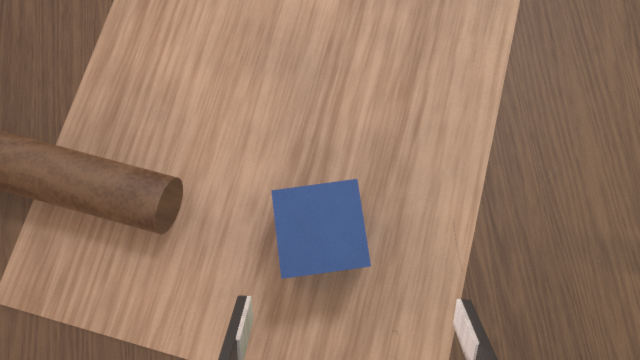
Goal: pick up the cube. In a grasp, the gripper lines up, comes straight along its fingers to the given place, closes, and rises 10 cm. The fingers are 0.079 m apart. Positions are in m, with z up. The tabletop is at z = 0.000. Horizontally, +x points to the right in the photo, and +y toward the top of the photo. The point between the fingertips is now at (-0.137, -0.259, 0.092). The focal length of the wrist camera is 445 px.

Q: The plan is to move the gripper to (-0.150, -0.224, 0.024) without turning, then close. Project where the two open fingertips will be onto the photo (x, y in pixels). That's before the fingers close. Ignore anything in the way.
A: (252, 234) and (393, 236)

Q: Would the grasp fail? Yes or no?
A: No

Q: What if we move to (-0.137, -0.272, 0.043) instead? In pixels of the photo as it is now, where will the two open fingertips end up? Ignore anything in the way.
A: (268, 329) and (428, 331)

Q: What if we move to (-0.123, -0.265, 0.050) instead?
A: (295, 314) and (460, 317)
